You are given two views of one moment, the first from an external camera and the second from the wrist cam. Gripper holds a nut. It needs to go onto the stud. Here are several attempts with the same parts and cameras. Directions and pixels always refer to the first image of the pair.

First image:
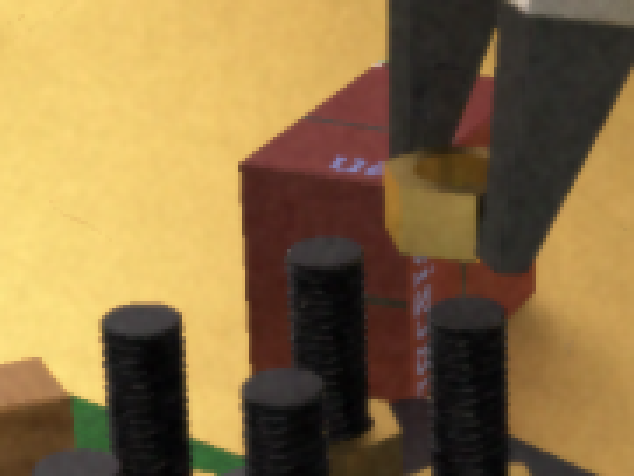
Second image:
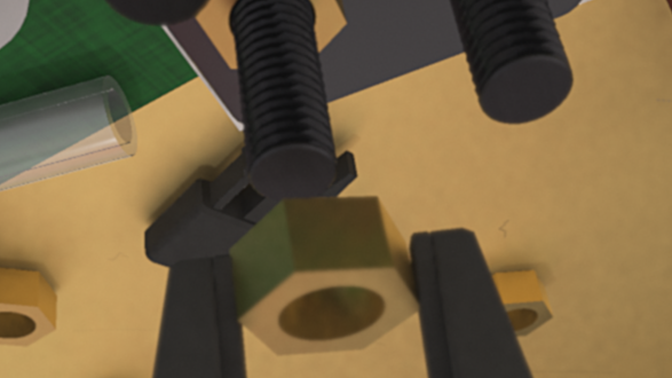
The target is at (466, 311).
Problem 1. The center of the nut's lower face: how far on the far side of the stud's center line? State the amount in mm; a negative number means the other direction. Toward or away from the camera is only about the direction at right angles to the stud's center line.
1.8

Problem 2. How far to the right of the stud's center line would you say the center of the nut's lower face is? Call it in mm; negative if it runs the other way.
-0.8

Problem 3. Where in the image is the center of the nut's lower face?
(459, 235)

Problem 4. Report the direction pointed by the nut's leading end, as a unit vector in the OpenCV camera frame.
[-0.04, 0.92, 0.39]

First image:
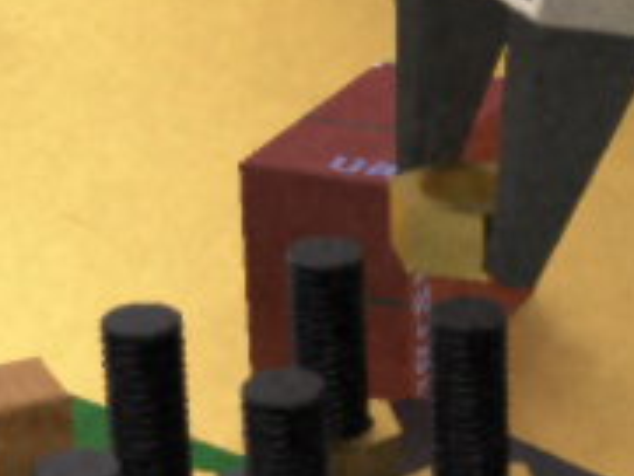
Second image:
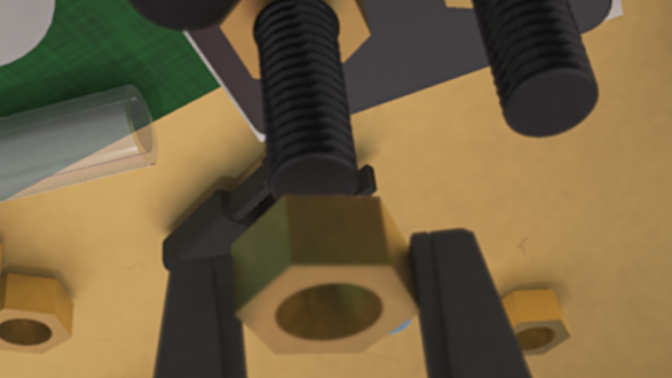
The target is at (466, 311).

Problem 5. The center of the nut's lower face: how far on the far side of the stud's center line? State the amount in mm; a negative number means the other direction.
0.0

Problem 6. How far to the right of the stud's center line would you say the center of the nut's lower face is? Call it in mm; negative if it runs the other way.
0.0

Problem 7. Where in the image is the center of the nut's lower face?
(465, 252)

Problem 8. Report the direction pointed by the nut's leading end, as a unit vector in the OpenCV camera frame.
[-0.03, 0.91, 0.42]

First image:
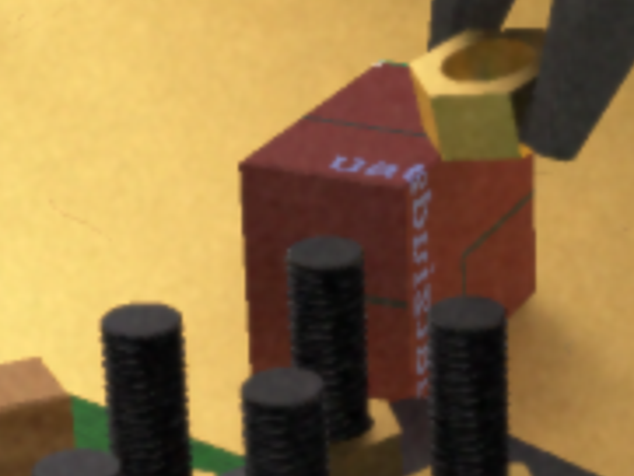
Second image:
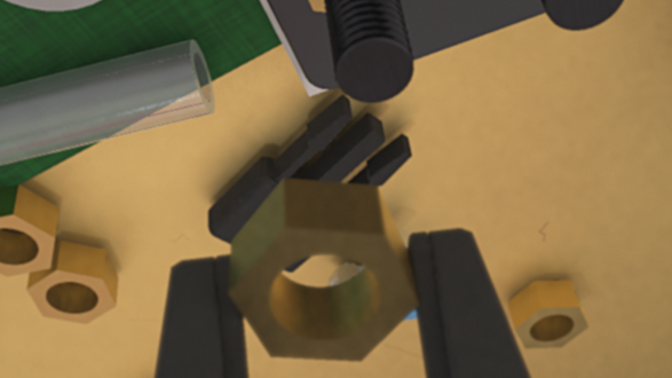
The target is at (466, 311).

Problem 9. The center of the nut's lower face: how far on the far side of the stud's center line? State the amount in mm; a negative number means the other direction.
-9.1

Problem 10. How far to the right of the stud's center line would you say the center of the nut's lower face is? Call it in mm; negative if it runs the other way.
5.2

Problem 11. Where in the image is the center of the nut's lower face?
(500, 126)

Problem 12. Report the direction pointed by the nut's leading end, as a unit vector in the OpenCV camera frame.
[0.12, 0.84, 0.52]

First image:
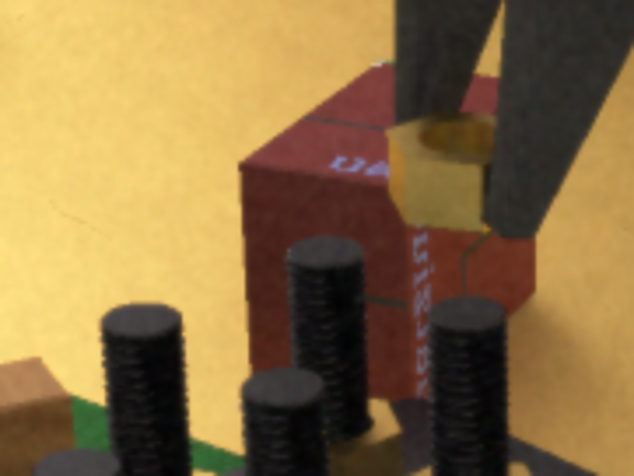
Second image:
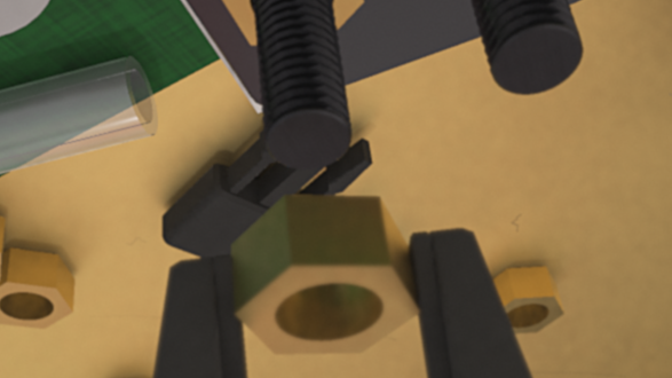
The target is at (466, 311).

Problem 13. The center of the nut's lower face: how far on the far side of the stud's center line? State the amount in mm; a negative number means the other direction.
0.0

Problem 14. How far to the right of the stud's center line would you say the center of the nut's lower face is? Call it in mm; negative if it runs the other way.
0.0

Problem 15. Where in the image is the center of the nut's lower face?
(464, 204)

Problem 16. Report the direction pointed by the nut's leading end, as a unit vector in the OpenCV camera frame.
[-0.03, 0.91, 0.42]

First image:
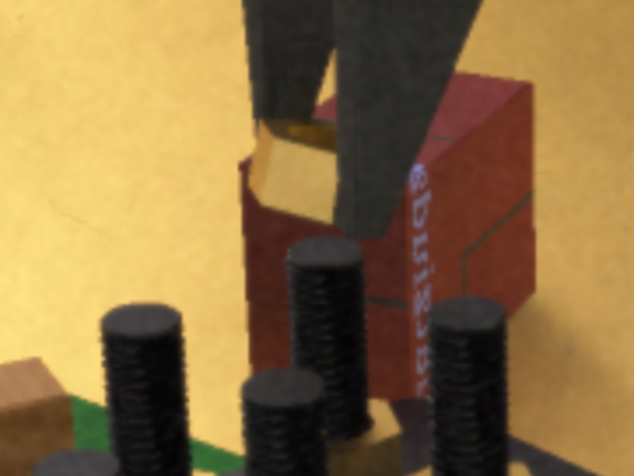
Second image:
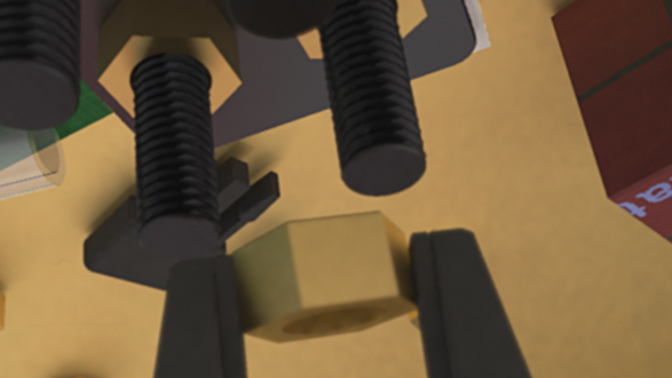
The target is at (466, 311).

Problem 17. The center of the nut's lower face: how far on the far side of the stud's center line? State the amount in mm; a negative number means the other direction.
12.5

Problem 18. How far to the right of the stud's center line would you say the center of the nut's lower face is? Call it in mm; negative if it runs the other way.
-20.7

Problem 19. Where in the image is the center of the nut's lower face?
(319, 205)

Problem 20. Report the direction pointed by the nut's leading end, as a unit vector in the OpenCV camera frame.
[-0.23, 0.94, 0.24]

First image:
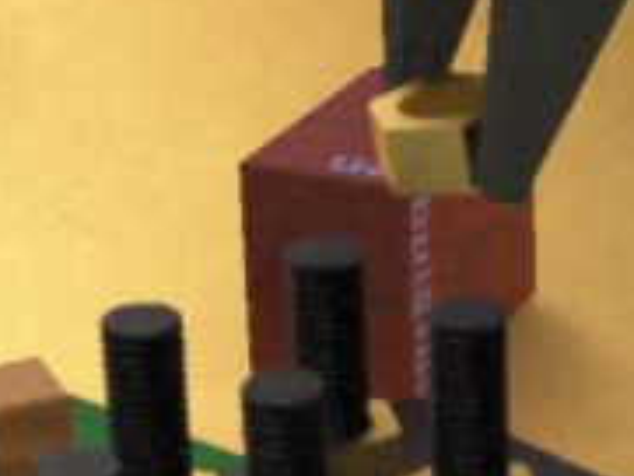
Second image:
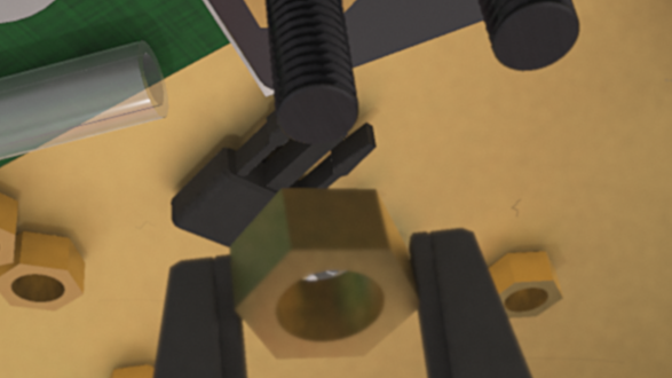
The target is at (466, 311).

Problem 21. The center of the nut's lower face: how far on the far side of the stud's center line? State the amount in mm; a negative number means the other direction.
-2.6

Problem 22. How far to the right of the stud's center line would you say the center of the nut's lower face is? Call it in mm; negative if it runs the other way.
-1.2

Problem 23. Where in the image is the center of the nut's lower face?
(455, 167)

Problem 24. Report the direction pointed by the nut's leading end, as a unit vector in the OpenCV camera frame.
[0.11, 0.89, 0.44]
